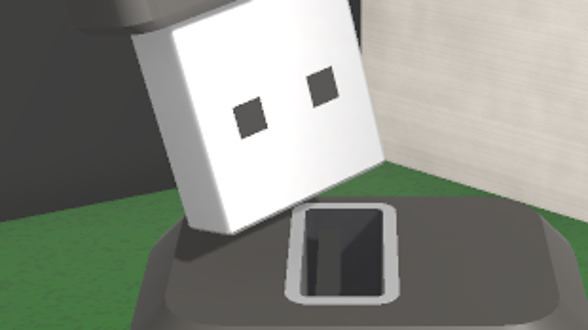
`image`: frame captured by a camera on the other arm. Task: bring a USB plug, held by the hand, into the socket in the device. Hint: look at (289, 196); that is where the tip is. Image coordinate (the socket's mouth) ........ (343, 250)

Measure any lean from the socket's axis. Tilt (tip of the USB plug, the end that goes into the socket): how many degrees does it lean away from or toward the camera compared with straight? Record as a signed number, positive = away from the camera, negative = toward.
-7°

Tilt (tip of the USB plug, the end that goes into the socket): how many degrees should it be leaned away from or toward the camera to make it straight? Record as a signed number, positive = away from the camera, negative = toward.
7°

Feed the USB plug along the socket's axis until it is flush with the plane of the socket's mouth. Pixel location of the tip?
(291, 250)

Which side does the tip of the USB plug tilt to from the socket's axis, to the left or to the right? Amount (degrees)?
Right, 13 degrees

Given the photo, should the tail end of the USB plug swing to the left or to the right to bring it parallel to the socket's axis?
Right

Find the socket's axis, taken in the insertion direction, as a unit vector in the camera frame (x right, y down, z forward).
[0.00, 0.80, 0.59]

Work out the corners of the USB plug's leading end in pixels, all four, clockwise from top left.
(188, 230), (343, 158), (388, 162), (230, 237)

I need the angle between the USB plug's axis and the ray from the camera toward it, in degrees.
75 degrees

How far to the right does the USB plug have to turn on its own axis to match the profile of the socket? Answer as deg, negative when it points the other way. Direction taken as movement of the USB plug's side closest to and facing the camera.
50

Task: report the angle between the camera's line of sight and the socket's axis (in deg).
65 degrees

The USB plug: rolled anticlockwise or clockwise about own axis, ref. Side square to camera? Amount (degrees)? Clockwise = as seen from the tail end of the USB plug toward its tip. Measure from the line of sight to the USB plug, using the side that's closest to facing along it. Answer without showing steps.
Anticlockwise, 33 degrees

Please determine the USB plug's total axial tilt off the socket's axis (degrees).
15 degrees
